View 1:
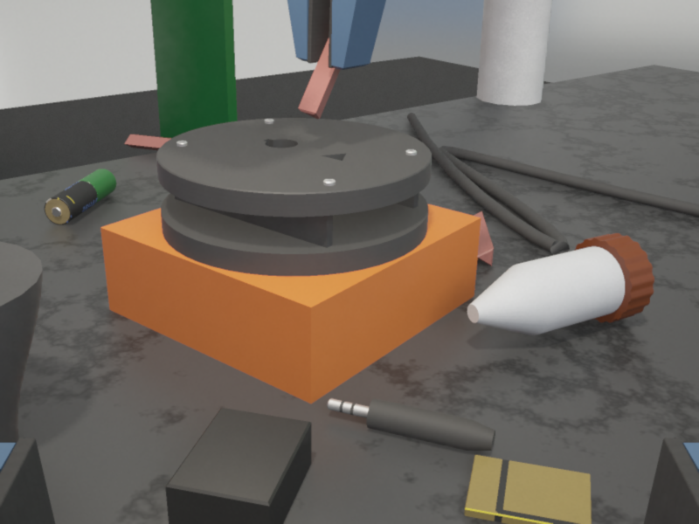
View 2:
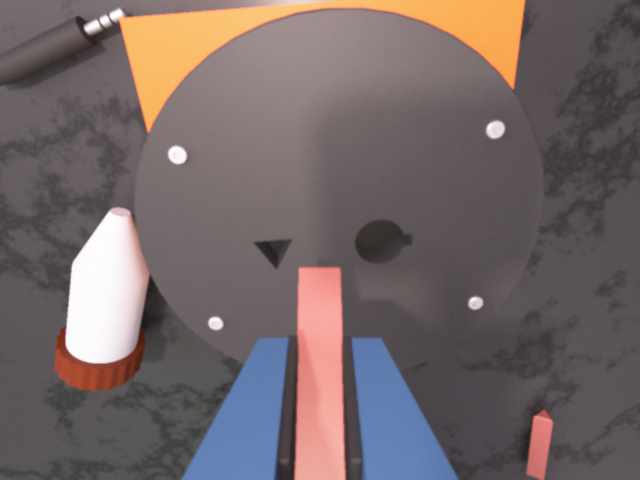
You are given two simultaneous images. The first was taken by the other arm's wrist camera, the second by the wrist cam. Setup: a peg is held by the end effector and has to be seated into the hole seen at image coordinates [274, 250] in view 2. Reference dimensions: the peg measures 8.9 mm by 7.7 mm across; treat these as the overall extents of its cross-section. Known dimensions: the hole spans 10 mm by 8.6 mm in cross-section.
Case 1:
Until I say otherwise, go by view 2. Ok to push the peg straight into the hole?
No. Tilt the peg's back end 32 degrees closer to the camera, pivoting on its tip. Twist it 4 degrees counterclockwise, as seen from its back end. Move the peg 0.0109 m left and 0.0027 m farther from the camera. Then guide it straight in.
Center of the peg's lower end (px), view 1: (310, 114)
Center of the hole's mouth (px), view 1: (336, 156)
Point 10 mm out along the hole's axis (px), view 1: (336, 129)
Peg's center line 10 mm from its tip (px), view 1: (321, 89)
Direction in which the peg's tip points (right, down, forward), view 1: [-0.39, 0.92, -0.01]
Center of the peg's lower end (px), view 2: (319, 270)
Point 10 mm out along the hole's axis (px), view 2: (271, 271)
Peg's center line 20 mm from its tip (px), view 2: (319, 360)
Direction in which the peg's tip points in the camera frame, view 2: [-0.01, -0.86, 0.51]
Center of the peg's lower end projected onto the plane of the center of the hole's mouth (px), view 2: (317, 242)
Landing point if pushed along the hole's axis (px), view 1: (310, 151)
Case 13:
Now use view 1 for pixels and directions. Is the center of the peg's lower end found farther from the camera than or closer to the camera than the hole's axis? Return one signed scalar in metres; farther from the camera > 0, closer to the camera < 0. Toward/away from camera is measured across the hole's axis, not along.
+0.0060
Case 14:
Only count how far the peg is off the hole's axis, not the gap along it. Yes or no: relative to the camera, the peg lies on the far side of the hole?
Yes
